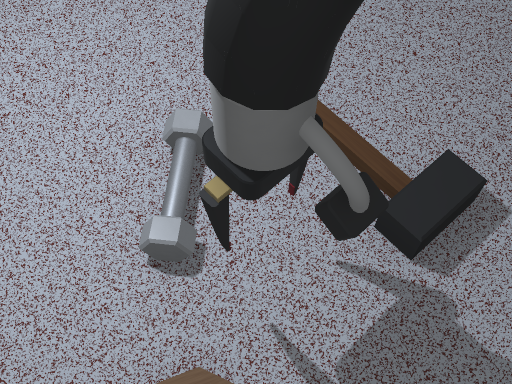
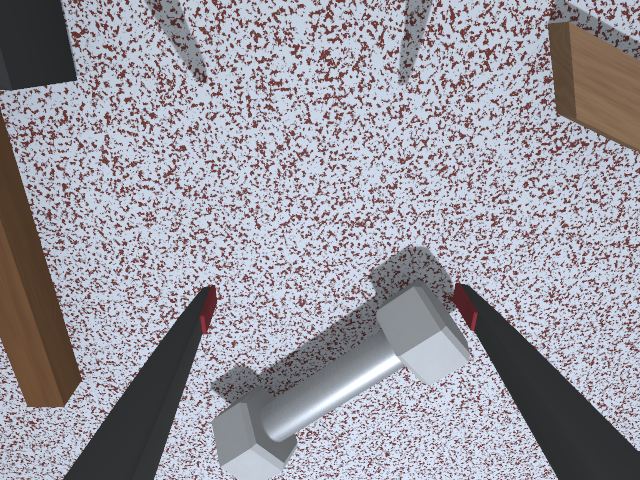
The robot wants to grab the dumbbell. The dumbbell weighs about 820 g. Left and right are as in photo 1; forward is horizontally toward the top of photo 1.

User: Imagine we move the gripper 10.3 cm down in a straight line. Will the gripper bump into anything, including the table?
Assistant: Yes
